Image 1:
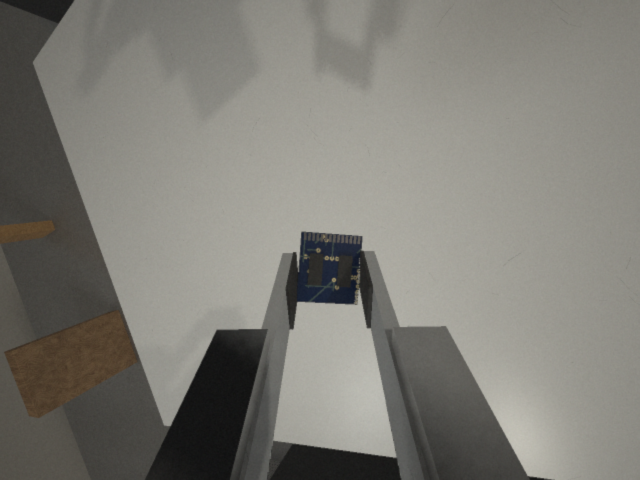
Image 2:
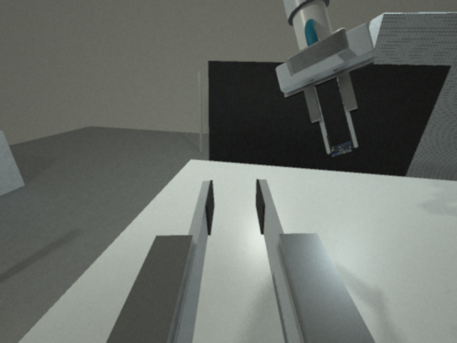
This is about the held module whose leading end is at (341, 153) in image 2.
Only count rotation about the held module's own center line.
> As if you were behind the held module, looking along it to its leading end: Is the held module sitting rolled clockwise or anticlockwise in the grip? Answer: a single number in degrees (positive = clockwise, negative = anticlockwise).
7

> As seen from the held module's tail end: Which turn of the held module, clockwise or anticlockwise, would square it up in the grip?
anticlockwise

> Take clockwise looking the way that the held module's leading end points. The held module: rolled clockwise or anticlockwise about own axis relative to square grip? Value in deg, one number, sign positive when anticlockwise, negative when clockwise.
-7
